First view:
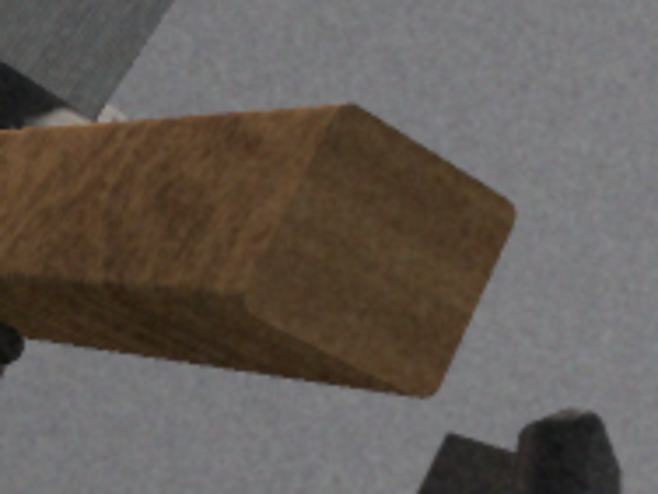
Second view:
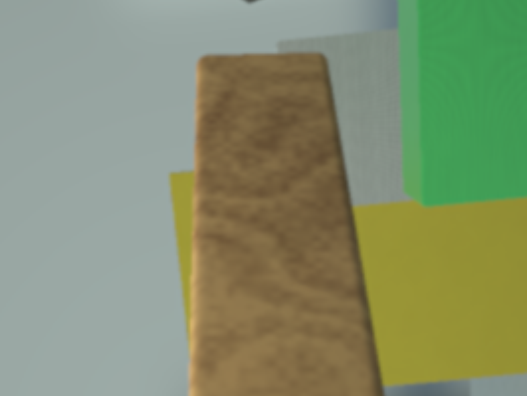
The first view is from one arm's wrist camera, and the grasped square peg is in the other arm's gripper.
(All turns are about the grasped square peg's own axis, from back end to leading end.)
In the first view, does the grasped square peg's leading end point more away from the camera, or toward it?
toward

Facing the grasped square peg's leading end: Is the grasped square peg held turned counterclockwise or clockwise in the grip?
counterclockwise
